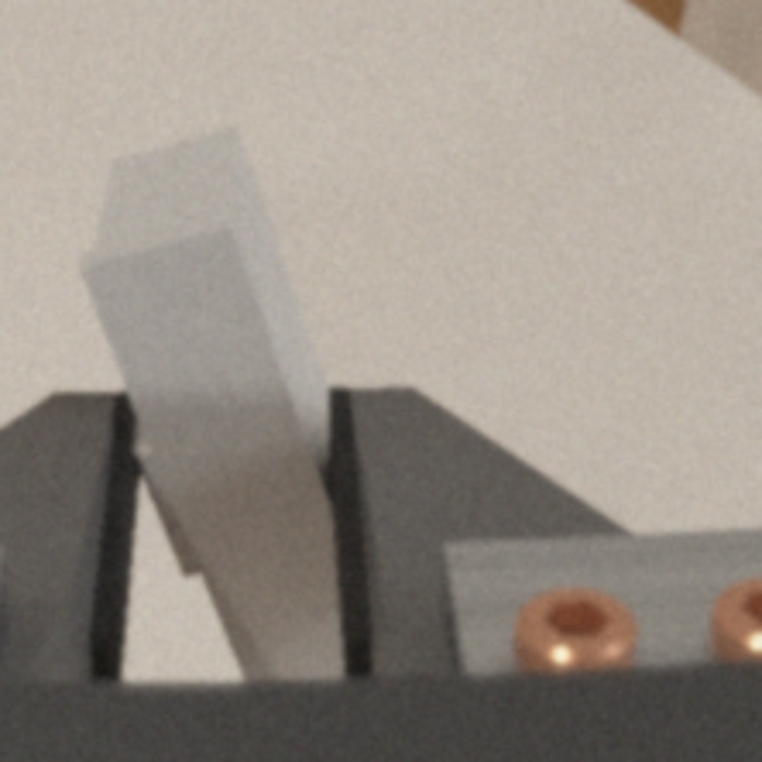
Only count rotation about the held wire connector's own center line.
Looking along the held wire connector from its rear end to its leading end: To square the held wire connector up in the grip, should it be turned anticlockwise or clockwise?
Clockwise
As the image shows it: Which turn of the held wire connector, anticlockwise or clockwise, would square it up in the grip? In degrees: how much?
17 degrees clockwise
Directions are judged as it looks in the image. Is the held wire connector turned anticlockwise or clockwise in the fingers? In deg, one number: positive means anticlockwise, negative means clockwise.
+17
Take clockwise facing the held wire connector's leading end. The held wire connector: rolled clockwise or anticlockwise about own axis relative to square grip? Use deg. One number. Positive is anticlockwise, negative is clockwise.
-17
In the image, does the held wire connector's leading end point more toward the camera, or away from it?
Away
